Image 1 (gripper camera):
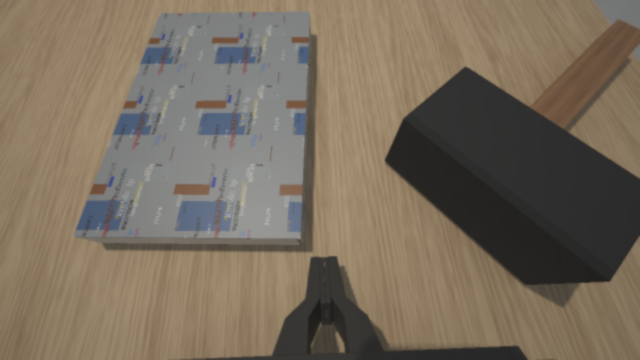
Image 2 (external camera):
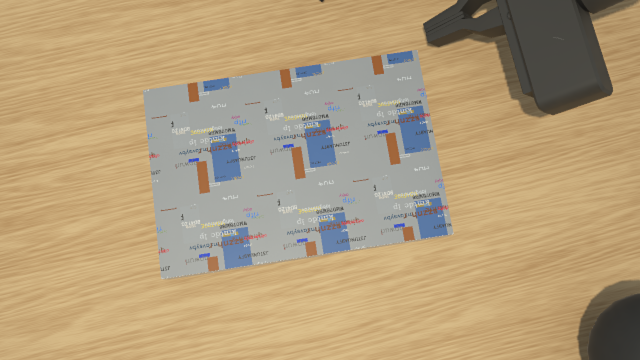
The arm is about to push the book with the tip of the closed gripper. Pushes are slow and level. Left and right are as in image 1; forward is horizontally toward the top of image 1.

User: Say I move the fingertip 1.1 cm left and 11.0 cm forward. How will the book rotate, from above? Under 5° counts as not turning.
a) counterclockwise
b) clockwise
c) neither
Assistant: c
